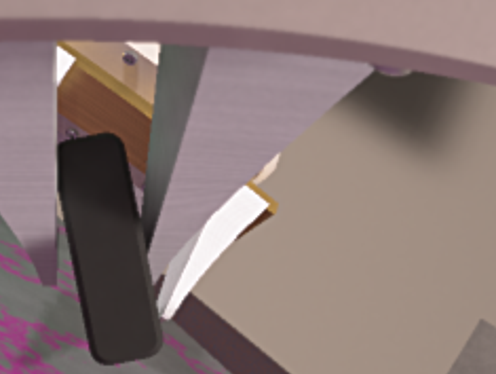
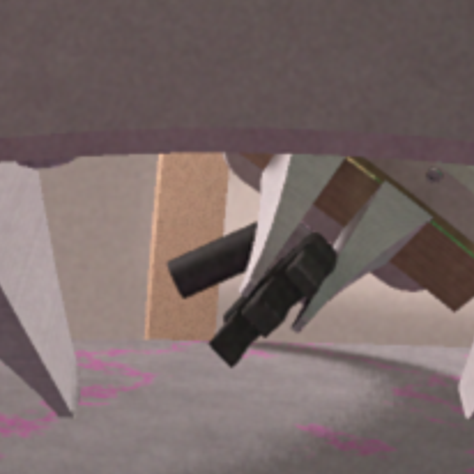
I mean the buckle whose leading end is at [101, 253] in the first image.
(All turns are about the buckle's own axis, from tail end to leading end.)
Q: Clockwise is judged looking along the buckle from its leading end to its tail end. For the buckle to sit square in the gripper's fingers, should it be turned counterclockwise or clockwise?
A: counterclockwise

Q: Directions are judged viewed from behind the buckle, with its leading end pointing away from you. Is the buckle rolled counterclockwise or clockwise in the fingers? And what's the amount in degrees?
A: 11° counterclockwise

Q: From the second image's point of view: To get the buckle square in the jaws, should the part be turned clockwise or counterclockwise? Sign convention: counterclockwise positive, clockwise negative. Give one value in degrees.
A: 11
